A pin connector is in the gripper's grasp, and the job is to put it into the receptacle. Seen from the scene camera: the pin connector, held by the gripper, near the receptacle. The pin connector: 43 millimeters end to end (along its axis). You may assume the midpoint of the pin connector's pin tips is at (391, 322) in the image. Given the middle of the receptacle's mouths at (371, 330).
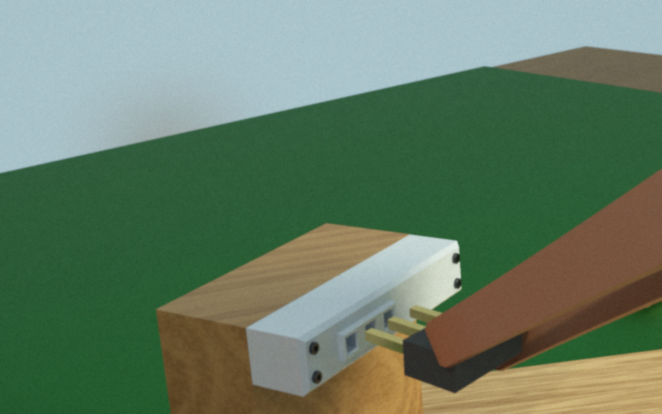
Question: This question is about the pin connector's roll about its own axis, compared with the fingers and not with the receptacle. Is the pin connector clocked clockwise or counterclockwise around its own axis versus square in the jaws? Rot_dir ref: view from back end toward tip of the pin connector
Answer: Counterclockwise

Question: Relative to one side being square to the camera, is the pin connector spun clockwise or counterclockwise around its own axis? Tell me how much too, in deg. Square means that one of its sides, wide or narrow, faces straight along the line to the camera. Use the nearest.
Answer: Counterclockwise, 32 deg

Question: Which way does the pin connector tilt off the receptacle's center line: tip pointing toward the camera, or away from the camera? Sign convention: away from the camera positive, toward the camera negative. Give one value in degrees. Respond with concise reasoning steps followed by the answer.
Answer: If it were straight, the pin connector would be seen about 58° from end-on
It's seen about 52° from end-on
Its back end leans 58 - 52 = 6° toward the camera, so its tip points away from the camera
Answer: 6

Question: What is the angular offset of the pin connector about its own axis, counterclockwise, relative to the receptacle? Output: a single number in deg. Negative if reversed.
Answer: 1

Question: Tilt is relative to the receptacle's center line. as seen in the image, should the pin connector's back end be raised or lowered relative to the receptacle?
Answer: it should be raised.

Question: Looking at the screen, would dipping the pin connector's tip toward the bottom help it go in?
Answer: Yes
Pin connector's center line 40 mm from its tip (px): (482, 352)
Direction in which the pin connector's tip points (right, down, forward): [-0.72, -0.18, 0.67]
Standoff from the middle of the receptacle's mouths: 7.7 mm
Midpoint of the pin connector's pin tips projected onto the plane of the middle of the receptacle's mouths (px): (373, 319)
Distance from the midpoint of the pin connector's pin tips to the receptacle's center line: 4.2 mm
